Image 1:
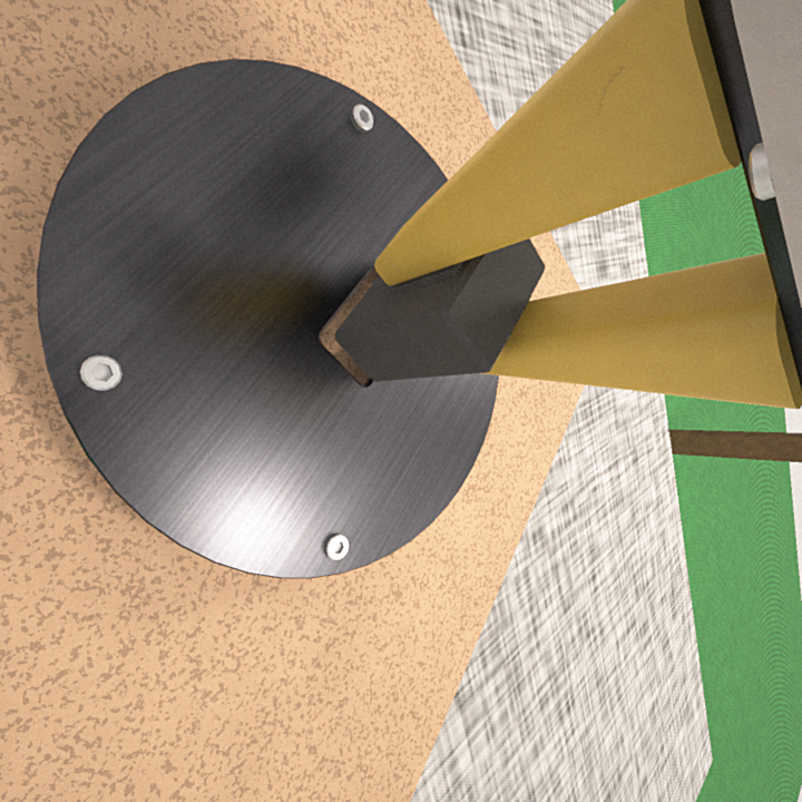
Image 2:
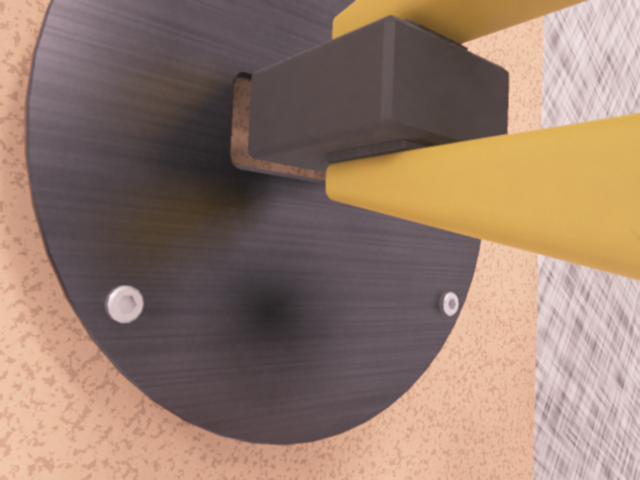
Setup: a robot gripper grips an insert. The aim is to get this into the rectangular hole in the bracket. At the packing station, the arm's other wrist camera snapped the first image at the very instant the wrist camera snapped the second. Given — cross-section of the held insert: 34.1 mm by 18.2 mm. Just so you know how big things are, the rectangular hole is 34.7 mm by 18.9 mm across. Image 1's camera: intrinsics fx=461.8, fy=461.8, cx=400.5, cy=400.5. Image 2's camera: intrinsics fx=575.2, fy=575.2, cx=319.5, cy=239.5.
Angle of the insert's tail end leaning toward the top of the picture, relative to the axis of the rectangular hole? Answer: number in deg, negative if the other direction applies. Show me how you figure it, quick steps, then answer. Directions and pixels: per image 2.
Leading end at [310, 130]
30 mm back along its center line: [413, 104]
If it were straight, that would be at [413, 104]
The difference has a component of 0.2 px toward the bottom of the picture
At about 5.54 px/mm, that's 0.2 / 5.54 = 0.0 mm
Its tail end leans asin(0.0 / 30) = 0° that way
Answer: 0
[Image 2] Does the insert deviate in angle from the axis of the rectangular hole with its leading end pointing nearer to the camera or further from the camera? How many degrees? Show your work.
Leading end at [310, 130]
30 mm back along its center line: [413, 104]
If it were straight, that would be at [413, 104]
The difference has a component of 0.2 px nearer to the camera
At about 3.52 px/mm, that's 0.2 / 3.52 = 0.1 mm
Its tail end leans asin(0.1 / 30) = 0° that way
Answer: 0 degrees
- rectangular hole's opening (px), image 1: [376, 318]
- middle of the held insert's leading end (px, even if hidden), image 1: [385, 316]
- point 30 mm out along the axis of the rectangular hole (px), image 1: [454, 298]
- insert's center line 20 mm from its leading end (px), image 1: [436, 303]
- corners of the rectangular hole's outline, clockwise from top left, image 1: [386, 253], [424, 302], [365, 387], [319, 338]
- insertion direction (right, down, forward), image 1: [-0.64, 0.02, 0.77]
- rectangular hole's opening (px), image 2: [299, 133]
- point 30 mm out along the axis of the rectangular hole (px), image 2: [397, 109]
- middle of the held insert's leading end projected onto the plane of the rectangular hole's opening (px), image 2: [299, 133]
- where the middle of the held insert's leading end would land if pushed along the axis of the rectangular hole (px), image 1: [376, 319]
